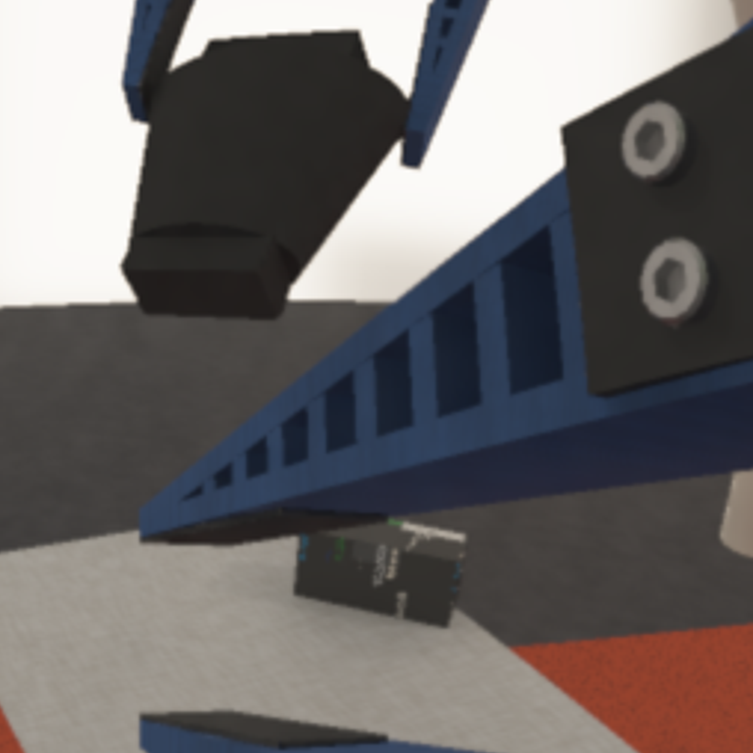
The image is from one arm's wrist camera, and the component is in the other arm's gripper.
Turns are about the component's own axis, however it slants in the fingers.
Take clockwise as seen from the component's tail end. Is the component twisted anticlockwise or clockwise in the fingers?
Clockwise
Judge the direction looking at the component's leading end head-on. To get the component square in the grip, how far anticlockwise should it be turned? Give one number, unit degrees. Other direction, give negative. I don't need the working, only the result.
-16.7
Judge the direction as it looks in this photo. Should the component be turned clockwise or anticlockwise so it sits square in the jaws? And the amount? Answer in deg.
16.7 degrees clockwise
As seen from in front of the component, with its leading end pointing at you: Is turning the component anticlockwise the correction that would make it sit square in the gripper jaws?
No
